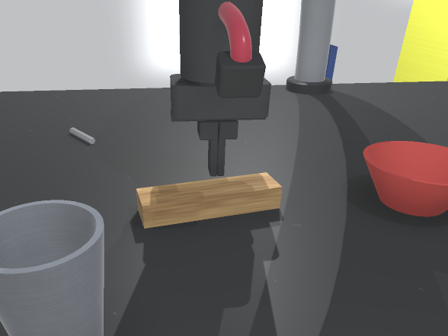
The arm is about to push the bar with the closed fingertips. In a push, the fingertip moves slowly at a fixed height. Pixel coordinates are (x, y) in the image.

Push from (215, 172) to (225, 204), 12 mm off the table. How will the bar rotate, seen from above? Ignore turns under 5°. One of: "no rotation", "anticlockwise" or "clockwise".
clockwise

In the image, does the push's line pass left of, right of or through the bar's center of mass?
Right of it

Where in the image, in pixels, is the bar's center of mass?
(209, 198)

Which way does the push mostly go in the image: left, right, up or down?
down
